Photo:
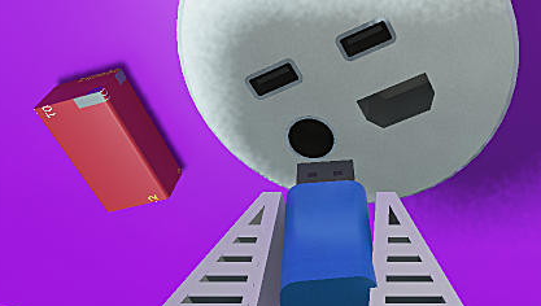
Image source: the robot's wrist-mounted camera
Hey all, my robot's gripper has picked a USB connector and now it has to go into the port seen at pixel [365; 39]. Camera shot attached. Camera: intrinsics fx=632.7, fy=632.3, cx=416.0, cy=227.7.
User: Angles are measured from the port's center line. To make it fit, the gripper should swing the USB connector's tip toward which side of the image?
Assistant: Right
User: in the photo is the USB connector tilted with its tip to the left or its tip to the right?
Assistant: left
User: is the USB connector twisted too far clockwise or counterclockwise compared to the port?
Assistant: clockwise
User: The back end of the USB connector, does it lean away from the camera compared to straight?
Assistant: No
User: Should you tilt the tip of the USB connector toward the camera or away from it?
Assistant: toward
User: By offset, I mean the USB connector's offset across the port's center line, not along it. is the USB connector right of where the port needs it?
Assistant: no
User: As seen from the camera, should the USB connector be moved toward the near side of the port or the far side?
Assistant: near
